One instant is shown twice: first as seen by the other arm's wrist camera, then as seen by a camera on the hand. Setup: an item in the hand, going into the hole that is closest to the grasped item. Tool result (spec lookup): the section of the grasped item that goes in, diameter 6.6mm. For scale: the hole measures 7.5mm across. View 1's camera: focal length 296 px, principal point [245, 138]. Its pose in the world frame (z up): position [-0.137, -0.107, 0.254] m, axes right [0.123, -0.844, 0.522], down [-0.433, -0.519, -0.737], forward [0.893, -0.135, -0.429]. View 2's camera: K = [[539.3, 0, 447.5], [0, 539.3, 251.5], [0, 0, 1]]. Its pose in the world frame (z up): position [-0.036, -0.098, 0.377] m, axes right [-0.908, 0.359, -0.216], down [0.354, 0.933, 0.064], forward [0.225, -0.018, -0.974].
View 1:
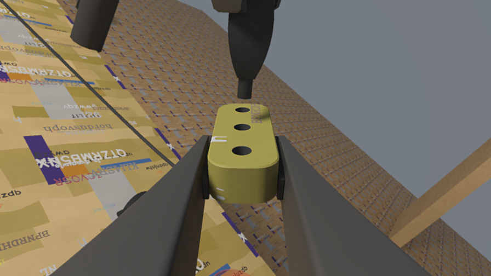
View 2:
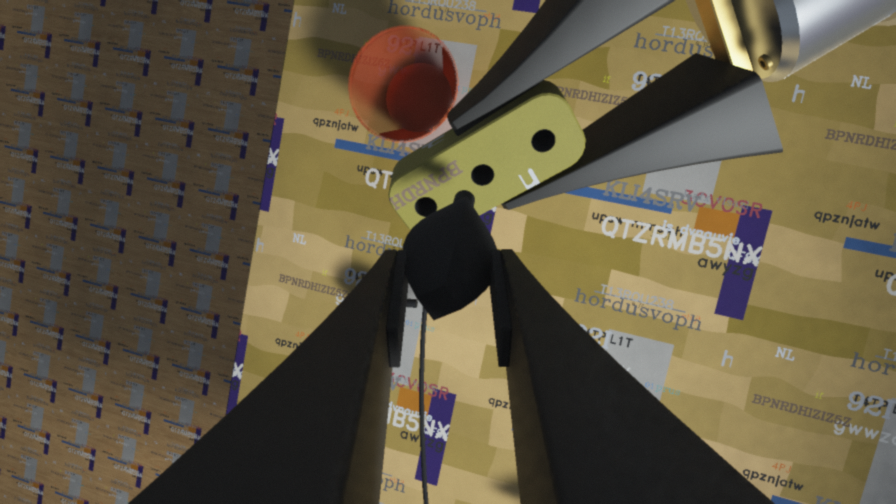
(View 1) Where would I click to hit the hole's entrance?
[242, 127]

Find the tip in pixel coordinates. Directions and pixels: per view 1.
[244, 97]

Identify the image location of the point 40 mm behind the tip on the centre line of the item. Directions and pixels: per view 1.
[252, 2]

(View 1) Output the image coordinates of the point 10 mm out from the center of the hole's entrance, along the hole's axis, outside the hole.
[242, 106]

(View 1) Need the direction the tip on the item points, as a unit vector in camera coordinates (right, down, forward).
[-0.09, 0.94, 0.33]

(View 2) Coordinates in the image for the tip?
[464, 199]

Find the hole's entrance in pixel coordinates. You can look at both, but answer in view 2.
[482, 175]

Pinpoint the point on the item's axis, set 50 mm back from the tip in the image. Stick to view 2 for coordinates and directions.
[441, 293]

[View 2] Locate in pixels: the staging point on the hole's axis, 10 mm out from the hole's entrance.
[484, 188]

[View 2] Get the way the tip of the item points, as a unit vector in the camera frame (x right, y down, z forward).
[0.14, -0.53, 0.84]

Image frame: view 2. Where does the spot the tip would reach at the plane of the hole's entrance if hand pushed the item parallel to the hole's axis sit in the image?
[463, 183]

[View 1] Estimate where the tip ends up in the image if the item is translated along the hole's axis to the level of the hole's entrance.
[243, 121]

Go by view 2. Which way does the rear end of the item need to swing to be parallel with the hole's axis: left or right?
right

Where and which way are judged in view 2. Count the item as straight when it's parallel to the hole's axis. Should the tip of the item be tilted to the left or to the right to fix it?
The tip should be tilted to the left.

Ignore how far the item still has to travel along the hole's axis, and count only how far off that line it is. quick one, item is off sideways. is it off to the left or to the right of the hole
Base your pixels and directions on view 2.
to the left

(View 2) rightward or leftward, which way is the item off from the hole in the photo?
leftward

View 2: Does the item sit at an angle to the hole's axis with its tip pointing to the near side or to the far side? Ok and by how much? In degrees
far side, 1°

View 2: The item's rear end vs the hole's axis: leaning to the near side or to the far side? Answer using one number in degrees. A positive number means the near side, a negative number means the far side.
1

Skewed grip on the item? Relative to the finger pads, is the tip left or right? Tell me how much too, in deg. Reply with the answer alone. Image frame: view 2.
right, 8°

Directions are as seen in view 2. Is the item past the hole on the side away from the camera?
Yes

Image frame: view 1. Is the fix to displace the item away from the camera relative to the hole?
No

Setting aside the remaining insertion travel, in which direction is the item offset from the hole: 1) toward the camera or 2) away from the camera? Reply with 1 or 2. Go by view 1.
2

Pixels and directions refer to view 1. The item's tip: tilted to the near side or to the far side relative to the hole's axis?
near side

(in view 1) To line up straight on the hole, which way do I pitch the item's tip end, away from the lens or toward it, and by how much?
Away from the lens, 7°

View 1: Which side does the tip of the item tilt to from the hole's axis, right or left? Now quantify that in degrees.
left, 4°

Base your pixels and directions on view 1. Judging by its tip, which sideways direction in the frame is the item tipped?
Left
